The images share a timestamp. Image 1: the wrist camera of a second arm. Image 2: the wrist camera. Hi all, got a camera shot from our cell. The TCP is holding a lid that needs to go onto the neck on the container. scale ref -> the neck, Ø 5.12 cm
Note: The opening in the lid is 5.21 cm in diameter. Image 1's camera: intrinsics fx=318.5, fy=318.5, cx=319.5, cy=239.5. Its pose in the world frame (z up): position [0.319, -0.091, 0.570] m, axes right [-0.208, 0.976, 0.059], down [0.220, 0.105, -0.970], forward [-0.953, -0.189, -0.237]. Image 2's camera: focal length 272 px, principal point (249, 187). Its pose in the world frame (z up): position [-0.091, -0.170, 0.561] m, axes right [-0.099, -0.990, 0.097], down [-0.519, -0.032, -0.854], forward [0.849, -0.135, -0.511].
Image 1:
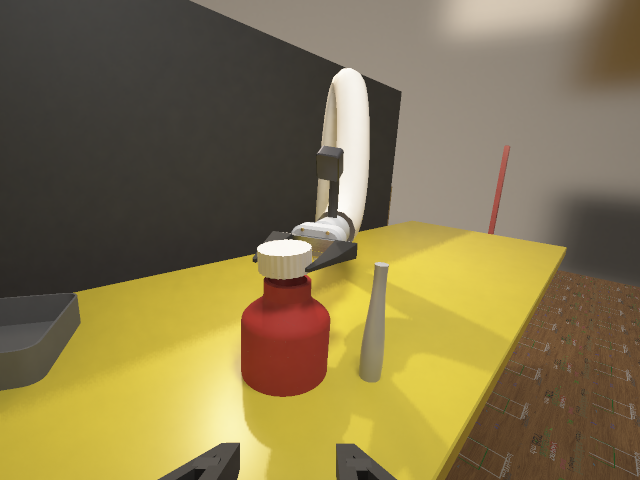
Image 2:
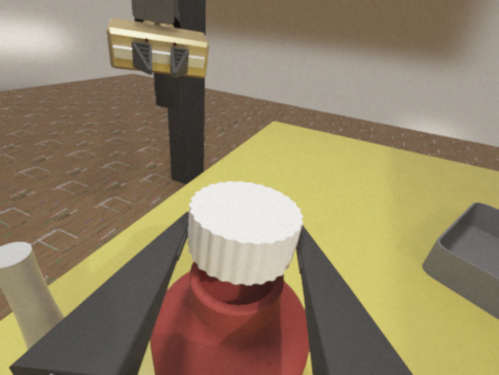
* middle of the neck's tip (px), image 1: (287, 278)
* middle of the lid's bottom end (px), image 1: (285, 268)
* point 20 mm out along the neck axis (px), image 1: (288, 261)
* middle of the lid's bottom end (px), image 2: (241, 244)
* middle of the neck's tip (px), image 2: (237, 270)
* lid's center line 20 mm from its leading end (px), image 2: (246, 212)
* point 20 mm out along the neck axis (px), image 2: (240, 243)
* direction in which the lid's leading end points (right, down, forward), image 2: [-0.14, 0.88, 0.45]
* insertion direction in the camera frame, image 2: [-0.10, 0.85, 0.51]
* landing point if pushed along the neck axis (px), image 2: (239, 262)
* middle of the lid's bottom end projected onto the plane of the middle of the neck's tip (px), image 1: (285, 280)

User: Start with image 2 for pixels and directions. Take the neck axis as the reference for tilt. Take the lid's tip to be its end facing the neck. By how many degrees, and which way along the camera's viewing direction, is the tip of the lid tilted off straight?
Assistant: 3.8° toward the camera

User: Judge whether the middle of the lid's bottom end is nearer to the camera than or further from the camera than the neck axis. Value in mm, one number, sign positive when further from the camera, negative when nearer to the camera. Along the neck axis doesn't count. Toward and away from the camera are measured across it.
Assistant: 6

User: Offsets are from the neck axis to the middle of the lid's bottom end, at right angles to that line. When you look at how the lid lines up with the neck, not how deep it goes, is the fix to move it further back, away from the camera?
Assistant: No

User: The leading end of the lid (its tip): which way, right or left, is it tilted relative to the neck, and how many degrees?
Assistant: Left, 2.5°

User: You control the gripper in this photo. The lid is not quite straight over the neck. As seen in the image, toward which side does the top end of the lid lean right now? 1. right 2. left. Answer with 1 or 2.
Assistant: 1
